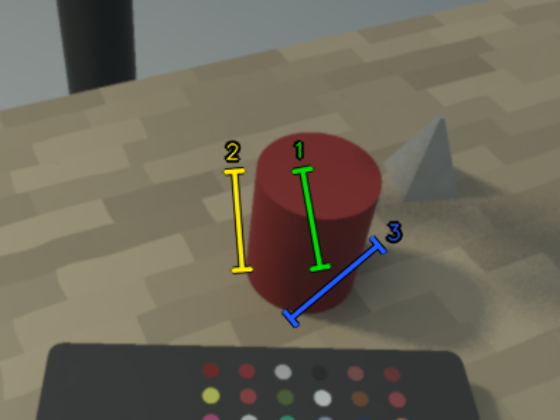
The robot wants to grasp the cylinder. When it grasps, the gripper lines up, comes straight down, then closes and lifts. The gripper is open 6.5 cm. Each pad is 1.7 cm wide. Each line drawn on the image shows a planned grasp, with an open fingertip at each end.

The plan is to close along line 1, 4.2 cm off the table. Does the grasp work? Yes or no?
Yes
